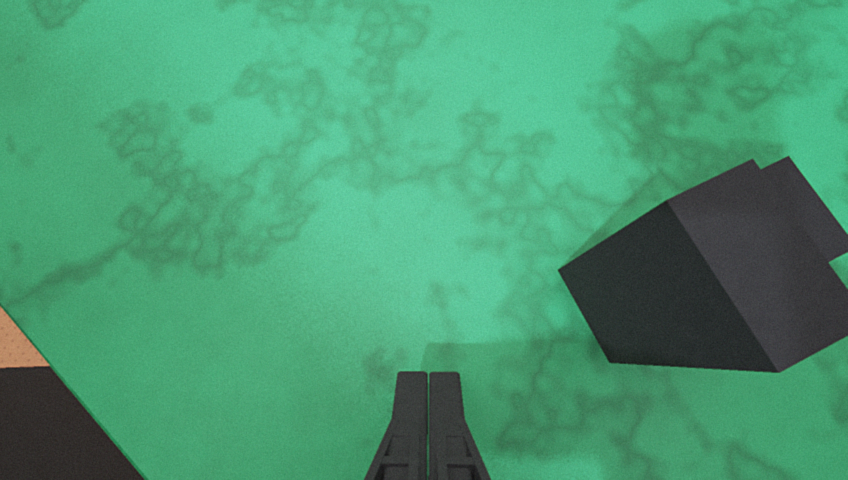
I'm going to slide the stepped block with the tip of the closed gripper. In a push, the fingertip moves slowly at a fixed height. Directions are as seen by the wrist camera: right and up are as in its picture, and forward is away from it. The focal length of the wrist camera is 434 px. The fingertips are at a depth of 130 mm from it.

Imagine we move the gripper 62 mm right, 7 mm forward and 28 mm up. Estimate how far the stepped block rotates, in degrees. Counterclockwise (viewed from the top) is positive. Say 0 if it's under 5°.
0
